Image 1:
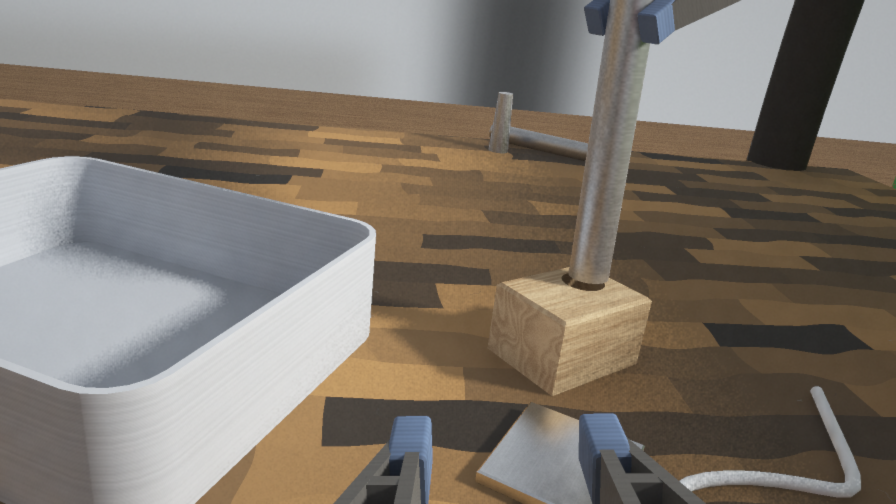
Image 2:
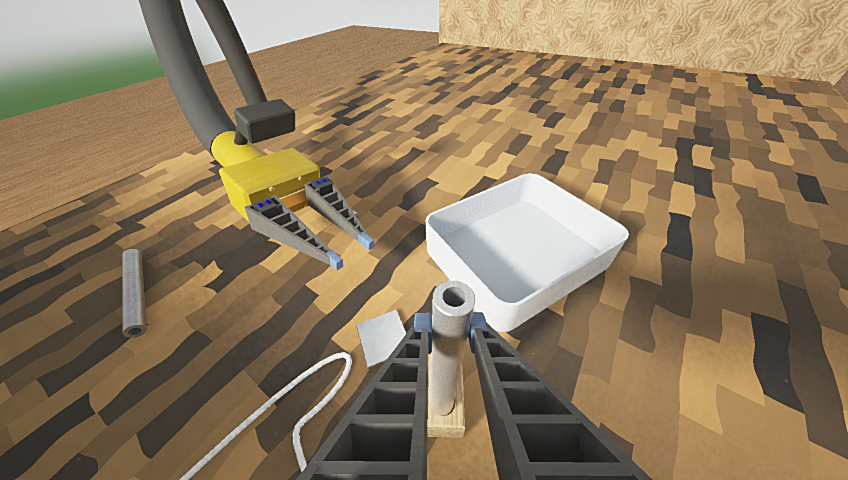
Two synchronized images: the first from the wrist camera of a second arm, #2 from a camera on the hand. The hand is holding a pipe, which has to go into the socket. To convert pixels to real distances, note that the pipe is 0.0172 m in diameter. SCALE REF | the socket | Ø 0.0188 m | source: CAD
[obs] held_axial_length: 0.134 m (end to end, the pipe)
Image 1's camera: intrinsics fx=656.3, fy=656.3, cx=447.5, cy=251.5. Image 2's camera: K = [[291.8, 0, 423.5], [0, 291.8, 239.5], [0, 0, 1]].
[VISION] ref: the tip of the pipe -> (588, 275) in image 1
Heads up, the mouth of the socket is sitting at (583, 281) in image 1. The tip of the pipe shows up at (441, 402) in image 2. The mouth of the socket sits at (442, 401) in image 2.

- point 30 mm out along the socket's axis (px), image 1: (596, 216)
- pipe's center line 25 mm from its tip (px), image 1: (597, 221)
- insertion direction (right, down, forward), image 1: [-0.10, 0.92, 0.38]
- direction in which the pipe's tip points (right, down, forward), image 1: [-0.08, 0.93, 0.35]
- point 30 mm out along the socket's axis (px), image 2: (443, 387)
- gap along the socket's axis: 2.9 mm
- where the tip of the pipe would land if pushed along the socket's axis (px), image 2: (441, 403)
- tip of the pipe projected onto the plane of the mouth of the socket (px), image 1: (587, 281)
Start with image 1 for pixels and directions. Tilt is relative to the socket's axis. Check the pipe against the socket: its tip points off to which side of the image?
Right
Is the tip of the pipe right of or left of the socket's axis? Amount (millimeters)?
1.7 mm right
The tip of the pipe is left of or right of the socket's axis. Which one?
right
